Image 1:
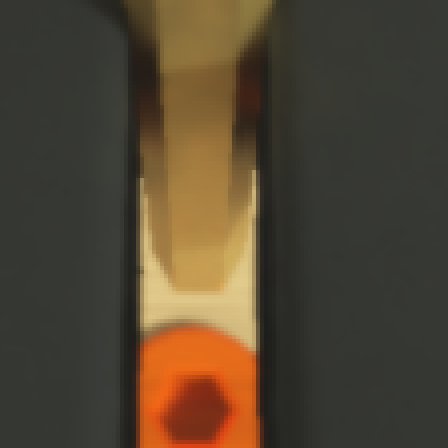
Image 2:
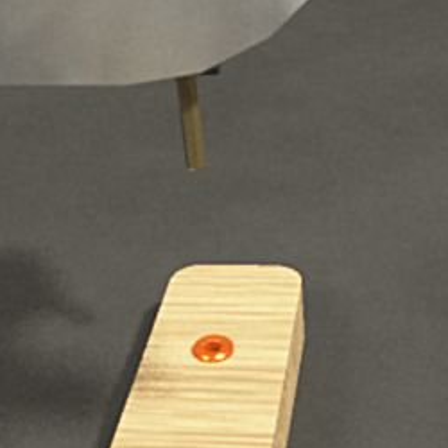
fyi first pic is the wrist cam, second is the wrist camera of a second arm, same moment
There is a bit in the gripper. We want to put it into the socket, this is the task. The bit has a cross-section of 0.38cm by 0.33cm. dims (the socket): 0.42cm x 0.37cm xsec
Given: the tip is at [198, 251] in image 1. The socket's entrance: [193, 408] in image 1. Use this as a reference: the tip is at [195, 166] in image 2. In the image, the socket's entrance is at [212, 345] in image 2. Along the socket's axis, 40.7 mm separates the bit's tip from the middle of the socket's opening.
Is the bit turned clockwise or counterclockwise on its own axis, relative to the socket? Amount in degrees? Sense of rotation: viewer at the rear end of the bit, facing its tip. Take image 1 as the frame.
0°
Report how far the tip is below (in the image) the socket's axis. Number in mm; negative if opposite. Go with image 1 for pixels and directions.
-2
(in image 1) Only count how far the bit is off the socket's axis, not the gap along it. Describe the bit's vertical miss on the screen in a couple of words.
Too far up
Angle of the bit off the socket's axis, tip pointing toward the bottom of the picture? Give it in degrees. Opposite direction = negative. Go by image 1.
0
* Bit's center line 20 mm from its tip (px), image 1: [198, 163]
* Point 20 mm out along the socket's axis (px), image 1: [192, 369]
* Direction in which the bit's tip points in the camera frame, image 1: [0.00, 0.30, 0.95]
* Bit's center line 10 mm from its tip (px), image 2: [190, 118]
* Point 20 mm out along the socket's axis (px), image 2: [203, 265]
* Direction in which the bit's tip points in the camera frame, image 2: [0.04, 0.80, 0.59]
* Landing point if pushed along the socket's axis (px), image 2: [215, 338]
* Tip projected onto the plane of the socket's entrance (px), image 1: [198, 360]
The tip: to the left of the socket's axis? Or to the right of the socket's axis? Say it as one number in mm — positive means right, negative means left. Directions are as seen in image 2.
1
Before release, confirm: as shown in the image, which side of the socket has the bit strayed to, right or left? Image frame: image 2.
Right
